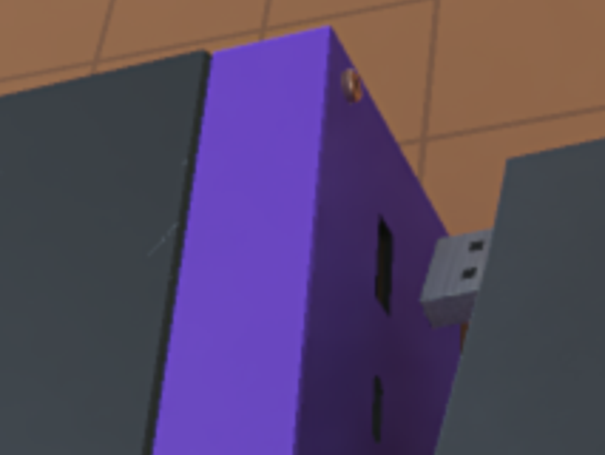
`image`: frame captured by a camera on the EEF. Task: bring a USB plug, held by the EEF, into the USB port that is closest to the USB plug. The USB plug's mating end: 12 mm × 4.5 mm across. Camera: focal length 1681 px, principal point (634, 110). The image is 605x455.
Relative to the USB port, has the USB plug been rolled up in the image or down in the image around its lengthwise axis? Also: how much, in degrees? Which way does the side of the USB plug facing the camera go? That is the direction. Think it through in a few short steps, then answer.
Across its tip, its midline runs from (427, 268) to (440, 297)
Matched to the USB port, that would run from (426, 272) to (441, 293)
So it's rolled about 17° up in the image
Answer: Up, 17 degrees
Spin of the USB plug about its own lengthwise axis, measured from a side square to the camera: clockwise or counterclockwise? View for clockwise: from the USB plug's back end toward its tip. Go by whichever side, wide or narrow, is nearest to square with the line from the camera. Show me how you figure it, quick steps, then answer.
Across its tip, its midline runs from (427, 268) to (440, 297)
Square to the camera, that would run from (430, 264) to (437, 302)
So it's rolled about 35° counterclockwise
Answer: Counterclockwise
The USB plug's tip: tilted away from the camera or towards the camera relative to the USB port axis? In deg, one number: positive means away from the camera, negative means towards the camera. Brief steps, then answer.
If it were straight, the USB plug would be seen about 74° from end-on
It's seen about 70° from end-on
Its back end leans 74 - 70 = 4° towards the camera, so its tip points away from the camera
Answer: 4
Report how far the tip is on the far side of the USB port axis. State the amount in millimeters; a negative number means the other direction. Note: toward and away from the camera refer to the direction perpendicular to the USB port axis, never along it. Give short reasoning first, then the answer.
Tip at (434, 283), USB port at (384, 265)
Gap along the axis ≈ 7.3 mm
Pushed straight in, it lands at (376, 295)
Its miss has a component of 13.8 px towards the camera
Scale that way ≈ 2.59 px/mm
Offset = 13.8 / 2.59 = 5.3 mm
Answer: -5.3
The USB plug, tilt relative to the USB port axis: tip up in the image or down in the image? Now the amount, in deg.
Up, 1 degree
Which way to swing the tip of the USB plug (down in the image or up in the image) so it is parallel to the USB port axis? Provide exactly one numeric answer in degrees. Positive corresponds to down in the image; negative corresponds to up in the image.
1
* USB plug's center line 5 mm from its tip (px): (473, 275)
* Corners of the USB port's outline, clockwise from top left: (379, 211), (393, 236), (390, 319), (374, 295)
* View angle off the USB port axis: 72 degrees
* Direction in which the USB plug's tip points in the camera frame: [-0.95, 0.20, 0.22]
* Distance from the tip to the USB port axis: 6.3 mm
